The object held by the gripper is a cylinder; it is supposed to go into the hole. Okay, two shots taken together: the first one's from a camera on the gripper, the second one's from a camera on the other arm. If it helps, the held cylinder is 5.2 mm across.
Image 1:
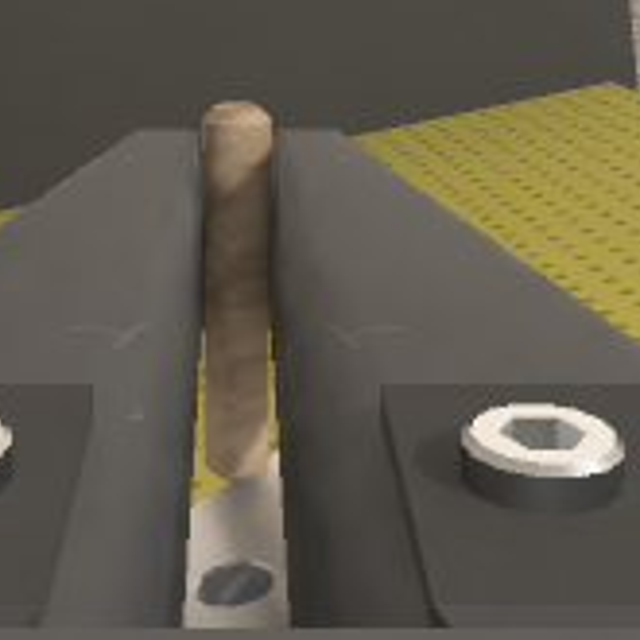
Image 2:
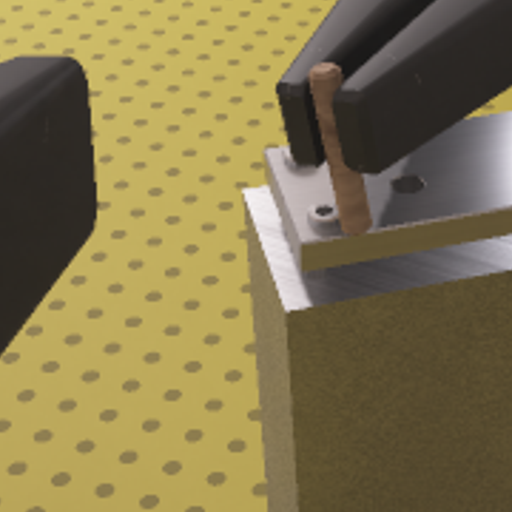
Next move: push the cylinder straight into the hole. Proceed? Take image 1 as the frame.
No. Tilt the cylinder's rear end 10° left, pivoting on its leading end. Shift the cylinder 2 mm left and 16 mm towards the camera. Then guide it straight in.
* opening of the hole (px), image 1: (234, 583)
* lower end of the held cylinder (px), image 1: (236, 472)
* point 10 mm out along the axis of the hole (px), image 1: (209, 456)
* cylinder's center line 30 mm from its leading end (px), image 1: (236, 108)
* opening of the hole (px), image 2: (407, 183)
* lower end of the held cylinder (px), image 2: (358, 229)
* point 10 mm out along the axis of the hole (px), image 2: (407, 135)
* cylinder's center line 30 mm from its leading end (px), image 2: (323, 68)
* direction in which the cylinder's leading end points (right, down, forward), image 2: [0.14, 0.86, 0.48]
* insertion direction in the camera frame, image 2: [-0.02, 0.84, 0.54]
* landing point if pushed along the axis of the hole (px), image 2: (358, 232)
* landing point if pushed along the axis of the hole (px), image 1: (237, 477)

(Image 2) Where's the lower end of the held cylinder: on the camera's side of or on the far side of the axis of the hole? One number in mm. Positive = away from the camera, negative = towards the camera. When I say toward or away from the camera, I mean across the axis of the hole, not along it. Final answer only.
-14

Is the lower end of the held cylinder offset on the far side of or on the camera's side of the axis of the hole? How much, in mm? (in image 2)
camera's side, 14 mm

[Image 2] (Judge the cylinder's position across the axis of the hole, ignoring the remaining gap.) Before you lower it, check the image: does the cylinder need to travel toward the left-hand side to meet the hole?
No

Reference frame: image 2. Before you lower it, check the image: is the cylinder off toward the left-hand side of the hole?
Yes
